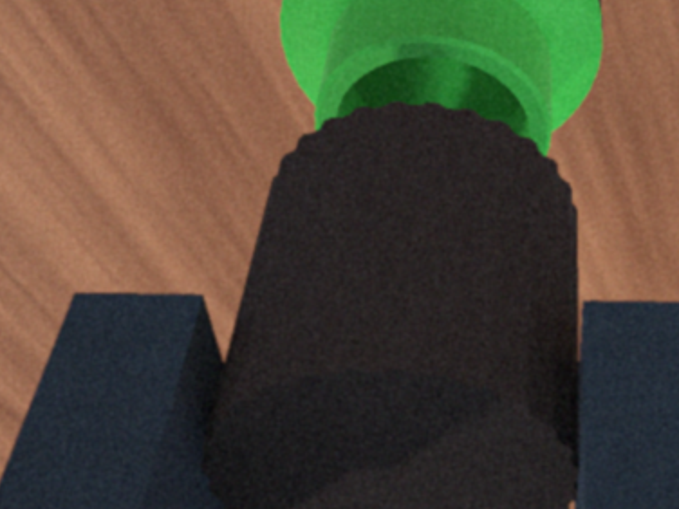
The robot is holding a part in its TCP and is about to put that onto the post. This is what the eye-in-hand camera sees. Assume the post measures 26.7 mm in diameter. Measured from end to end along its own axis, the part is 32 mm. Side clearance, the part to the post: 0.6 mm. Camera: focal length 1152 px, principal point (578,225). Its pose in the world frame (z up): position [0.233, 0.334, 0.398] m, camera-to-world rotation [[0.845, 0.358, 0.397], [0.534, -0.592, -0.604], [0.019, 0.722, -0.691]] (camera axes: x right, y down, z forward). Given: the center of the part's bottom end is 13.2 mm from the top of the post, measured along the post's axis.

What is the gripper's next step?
It's lined up and straight, so push it straight on.

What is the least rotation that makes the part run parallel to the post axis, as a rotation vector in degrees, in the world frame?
[0, 1, 0]

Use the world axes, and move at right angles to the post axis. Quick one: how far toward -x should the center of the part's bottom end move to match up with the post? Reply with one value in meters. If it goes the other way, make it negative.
0.0002

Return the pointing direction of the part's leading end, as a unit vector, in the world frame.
[0.02, 0.00, -1.00]

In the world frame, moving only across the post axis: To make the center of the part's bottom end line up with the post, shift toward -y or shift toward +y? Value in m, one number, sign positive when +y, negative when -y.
0.0003

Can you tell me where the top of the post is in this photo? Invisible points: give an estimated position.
(433,133)

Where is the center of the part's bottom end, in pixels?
(425,219)

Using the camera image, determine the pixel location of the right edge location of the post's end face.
(545,146)

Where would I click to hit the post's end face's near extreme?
(442,43)

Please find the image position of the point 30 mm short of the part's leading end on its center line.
(395,464)

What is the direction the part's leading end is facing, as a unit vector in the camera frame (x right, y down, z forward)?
[-0.01, -0.71, 0.70]

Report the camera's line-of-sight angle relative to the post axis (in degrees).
42°

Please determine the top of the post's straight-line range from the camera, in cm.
13.2 cm

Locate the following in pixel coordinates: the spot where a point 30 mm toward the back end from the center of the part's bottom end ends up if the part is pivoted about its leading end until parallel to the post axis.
(400,466)

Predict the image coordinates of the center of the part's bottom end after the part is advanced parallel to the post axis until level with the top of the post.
(433,136)
